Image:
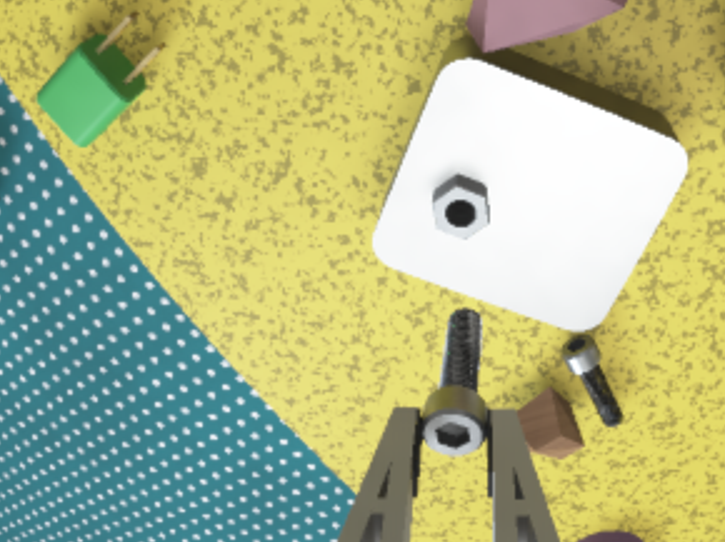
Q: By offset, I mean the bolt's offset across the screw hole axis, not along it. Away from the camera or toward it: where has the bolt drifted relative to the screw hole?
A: Away from it
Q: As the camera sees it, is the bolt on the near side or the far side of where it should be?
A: the far side
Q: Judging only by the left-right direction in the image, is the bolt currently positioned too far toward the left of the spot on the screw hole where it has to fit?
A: No
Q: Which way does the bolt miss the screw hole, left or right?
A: right
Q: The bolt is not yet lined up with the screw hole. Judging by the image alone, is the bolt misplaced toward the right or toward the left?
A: Toward the right
